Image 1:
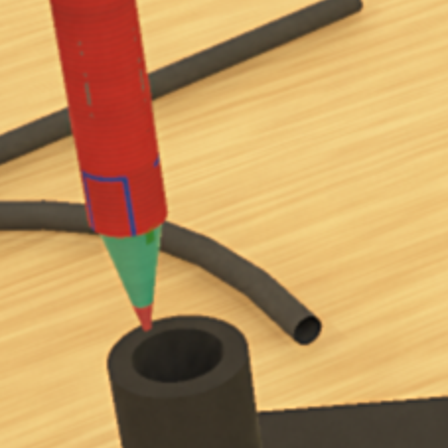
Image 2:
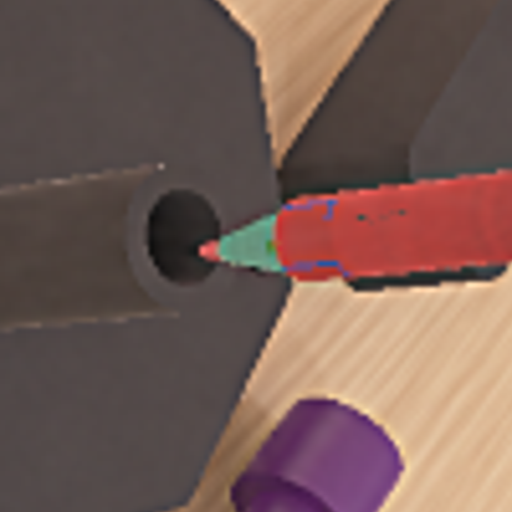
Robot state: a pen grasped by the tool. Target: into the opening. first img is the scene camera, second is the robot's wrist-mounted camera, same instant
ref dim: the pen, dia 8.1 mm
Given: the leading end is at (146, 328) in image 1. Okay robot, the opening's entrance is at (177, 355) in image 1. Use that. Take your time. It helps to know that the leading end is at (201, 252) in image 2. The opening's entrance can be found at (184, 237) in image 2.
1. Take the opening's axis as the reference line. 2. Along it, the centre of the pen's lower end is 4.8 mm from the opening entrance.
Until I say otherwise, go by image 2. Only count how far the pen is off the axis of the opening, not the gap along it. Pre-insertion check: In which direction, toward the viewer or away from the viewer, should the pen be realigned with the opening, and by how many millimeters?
Away from the viewer, 2.5 mm
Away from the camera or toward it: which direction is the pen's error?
Toward the camera.
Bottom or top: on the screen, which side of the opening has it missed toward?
bottom
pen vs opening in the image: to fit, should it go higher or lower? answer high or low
high
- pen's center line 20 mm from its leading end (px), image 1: (119, 163)
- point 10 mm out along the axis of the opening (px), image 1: (165, 277)
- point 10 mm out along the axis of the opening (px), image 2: (255, 228)
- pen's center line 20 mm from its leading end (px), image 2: (352, 234)
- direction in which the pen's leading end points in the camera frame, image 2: [-0.86, 0.09, 0.51]
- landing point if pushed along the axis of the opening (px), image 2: (167, 255)
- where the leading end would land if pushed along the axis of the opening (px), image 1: (152, 365)
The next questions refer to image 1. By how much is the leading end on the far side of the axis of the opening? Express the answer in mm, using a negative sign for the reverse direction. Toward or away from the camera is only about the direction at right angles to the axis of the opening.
-1.2
